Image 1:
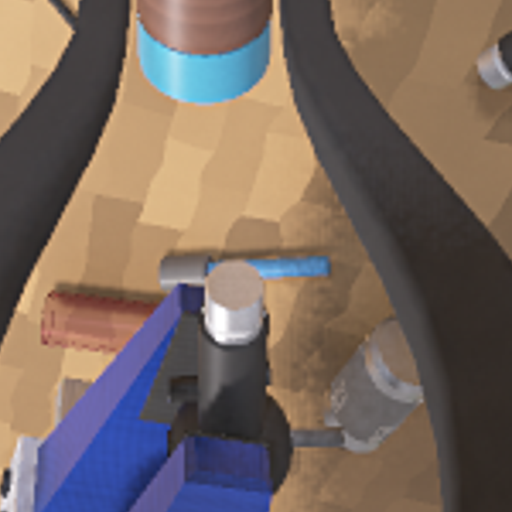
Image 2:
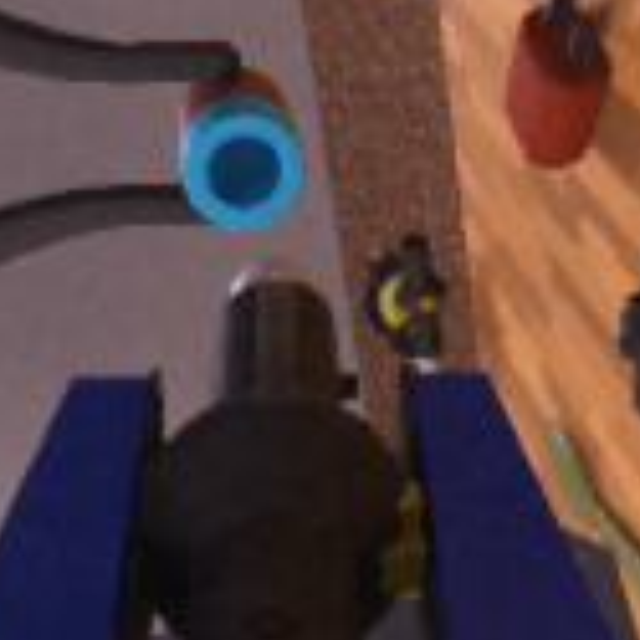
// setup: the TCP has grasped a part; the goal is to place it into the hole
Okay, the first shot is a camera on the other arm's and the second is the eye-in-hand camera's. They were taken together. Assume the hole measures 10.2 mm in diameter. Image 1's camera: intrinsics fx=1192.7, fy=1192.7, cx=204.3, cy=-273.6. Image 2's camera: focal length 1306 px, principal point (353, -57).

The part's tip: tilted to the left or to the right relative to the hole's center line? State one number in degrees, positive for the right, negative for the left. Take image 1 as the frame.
0
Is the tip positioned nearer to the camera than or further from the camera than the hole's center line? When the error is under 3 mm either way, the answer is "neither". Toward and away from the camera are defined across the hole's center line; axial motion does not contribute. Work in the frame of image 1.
neither
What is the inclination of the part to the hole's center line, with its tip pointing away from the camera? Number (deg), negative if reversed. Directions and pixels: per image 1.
6
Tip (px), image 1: (234, 284)
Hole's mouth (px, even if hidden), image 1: (204, 53)
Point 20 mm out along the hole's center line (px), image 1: (204, 158)
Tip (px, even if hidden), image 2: (277, 296)
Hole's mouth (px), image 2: (244, 171)
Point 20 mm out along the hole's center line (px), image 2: (256, 228)
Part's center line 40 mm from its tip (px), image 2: (274, 556)
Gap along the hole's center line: 48.4 mm
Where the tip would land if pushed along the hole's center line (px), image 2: (243, 140)
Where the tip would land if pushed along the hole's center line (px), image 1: (239, 53)
